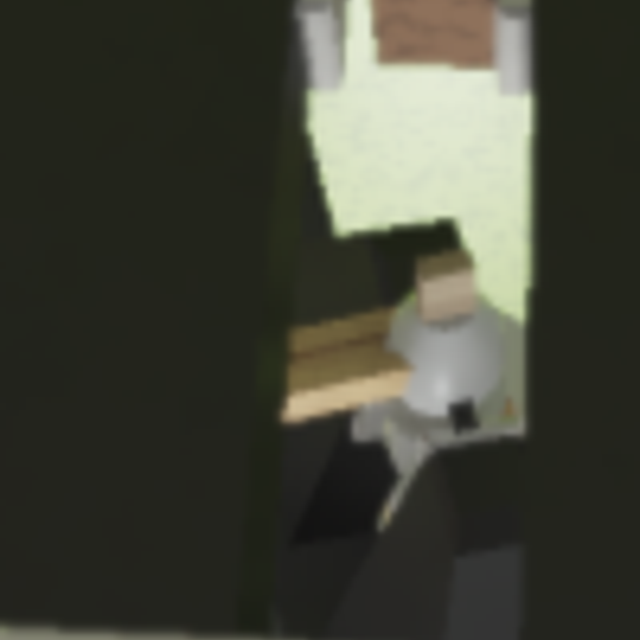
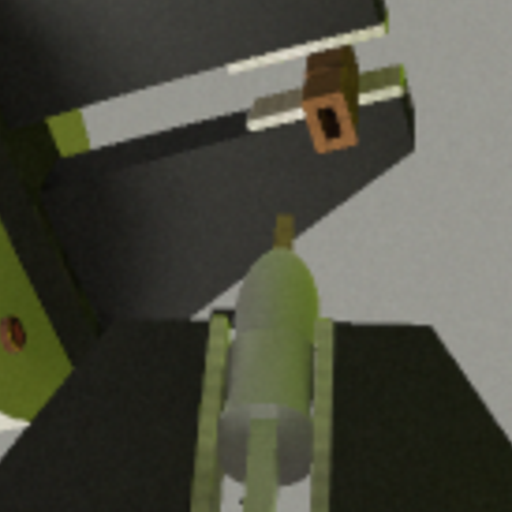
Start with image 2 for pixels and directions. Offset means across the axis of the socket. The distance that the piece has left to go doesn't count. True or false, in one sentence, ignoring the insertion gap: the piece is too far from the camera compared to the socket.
True, it is too far from the camera.
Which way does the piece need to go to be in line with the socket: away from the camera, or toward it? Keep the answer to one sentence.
It needs to go toward the camera.
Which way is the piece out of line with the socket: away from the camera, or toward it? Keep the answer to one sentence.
It is out of line away from the camera.
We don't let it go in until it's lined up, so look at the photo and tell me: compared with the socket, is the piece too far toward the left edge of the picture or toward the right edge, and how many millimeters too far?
Toward the left edge, 3.5 mm
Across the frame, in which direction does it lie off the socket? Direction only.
left
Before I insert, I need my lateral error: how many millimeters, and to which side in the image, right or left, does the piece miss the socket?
3.5 mm, left
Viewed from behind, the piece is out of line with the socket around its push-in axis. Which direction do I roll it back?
Counterclockwise
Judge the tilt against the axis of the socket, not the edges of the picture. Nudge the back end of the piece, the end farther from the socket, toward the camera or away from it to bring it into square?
Toward the camera
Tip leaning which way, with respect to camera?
Toward the camera.
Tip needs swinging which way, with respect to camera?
Away from the camera.
